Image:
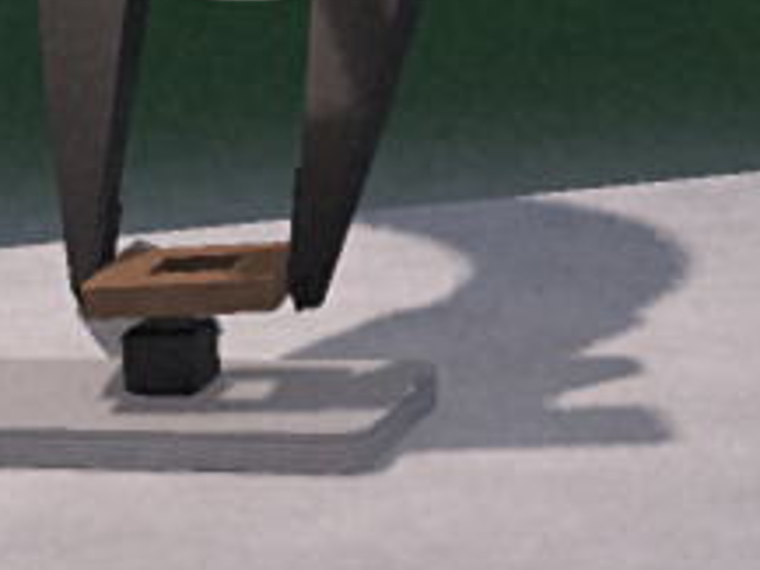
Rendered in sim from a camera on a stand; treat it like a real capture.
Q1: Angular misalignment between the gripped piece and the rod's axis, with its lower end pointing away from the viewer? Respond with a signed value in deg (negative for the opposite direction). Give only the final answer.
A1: 1
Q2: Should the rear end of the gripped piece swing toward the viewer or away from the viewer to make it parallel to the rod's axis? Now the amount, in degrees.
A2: Away, 1°
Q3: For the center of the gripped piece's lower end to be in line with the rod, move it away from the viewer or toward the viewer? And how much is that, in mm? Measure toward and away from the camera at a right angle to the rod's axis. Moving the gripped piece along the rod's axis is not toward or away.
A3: Hard to tell from this view: somewhere between 10 mm toward and 10 mm away. A closer look or another angle would help.
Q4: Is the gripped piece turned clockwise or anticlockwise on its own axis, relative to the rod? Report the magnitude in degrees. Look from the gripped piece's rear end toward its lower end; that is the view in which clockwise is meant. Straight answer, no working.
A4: Anticlockwise, 6°
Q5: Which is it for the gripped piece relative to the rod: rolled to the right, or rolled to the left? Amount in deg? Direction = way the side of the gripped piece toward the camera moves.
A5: Right, 6°
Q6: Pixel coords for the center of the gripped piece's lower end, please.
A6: (200, 295)
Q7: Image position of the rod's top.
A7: (169, 321)
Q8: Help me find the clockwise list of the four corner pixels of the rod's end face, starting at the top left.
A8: (130, 327), (151, 315), (207, 315), (187, 327)
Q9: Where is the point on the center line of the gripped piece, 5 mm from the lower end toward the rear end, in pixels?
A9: (198, 275)
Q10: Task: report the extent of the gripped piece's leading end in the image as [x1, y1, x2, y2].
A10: [81, 271, 312, 320]
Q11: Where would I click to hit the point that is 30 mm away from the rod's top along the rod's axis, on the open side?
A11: (161, 202)
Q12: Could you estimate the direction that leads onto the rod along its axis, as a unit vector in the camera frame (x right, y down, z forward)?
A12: [0.06, 1.00, -0.02]
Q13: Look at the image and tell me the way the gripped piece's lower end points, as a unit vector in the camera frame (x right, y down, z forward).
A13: [0.09, 1.00, 0.00]
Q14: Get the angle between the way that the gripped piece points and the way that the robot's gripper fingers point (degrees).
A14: 45°
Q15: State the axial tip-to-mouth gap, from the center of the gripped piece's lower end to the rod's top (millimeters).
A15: 6 mm
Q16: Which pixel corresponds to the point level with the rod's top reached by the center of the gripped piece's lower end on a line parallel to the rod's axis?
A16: (201, 318)
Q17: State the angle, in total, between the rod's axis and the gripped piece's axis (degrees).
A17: 2°
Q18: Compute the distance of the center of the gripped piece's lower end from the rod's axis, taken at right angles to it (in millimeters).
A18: 8 mm
